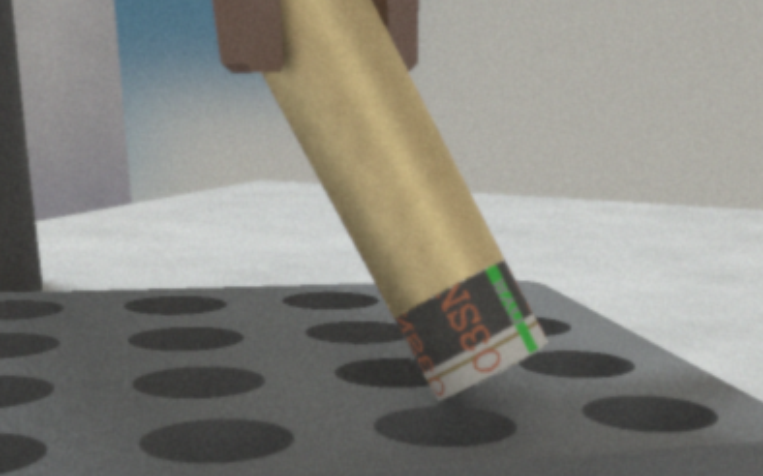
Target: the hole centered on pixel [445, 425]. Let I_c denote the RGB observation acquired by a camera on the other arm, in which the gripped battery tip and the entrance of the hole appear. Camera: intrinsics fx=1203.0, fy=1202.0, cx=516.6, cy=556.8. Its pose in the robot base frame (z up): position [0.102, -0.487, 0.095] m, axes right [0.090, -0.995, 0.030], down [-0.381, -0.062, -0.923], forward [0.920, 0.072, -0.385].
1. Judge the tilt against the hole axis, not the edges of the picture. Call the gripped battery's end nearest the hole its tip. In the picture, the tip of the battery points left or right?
right
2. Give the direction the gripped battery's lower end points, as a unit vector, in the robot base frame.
[-0.11, -0.51, -0.86]
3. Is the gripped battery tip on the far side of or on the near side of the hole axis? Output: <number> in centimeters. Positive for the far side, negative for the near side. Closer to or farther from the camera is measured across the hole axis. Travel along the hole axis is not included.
1.39
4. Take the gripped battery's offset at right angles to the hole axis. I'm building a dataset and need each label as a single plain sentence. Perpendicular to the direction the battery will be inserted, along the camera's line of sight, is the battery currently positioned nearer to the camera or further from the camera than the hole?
It is positioned further from the camera.
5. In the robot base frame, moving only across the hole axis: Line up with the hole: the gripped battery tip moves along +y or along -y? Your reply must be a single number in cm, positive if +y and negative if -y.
0.61
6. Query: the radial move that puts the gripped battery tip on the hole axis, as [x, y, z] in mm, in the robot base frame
[-14.8, 6.1, 0.0]
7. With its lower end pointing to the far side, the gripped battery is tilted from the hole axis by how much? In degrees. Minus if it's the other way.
-11
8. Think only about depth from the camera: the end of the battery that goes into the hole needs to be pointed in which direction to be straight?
Away from the camera
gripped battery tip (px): [493, 373]
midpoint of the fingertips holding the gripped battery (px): [325, 72]
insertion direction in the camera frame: [-0.03, 0.92, 0.38]
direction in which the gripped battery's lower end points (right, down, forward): [0.47, 0.86, 0.19]
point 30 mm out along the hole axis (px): [446, 233]
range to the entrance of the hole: 19.4 cm
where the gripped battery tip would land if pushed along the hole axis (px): [493, 403]
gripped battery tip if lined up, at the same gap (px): [445, 393]
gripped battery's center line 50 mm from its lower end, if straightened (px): [501, 53]
